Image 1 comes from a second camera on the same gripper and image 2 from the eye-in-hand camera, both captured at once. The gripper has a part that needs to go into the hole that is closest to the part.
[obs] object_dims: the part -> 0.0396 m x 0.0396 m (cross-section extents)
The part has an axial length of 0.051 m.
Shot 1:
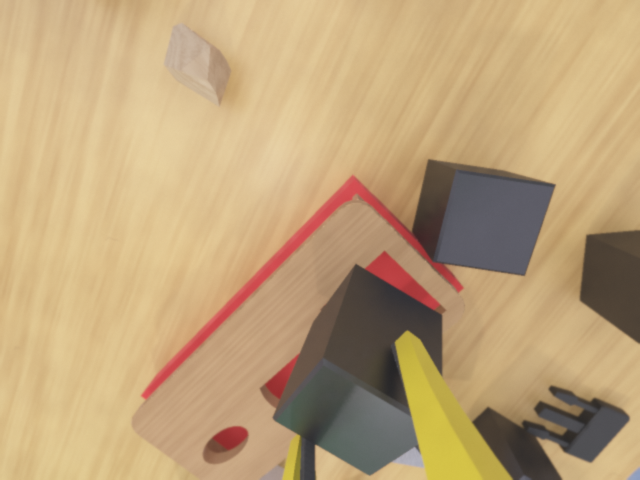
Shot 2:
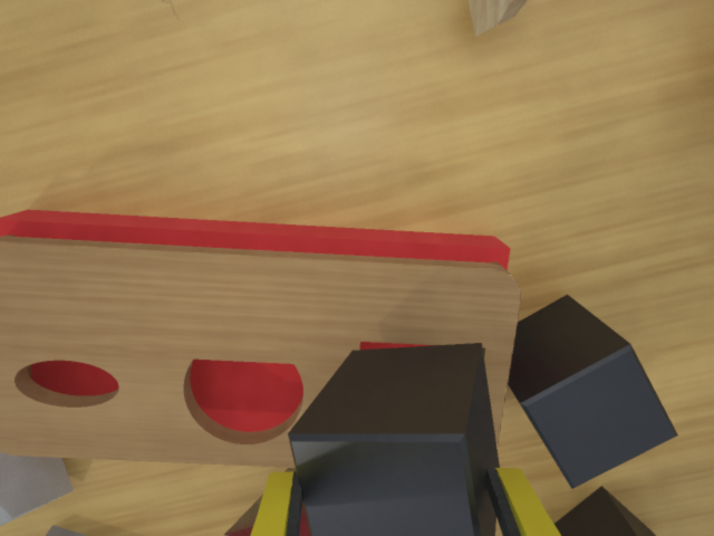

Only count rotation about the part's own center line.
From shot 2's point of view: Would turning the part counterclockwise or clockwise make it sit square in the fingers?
Clockwise

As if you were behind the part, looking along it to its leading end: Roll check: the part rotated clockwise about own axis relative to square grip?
No

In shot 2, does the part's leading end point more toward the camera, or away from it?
Away
